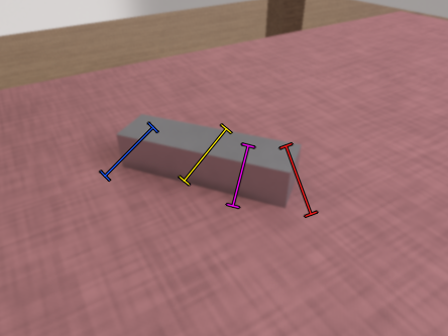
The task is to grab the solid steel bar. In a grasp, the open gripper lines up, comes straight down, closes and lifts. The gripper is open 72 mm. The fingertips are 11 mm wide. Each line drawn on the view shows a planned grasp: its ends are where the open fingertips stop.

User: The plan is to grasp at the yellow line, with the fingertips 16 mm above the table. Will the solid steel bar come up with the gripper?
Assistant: Yes
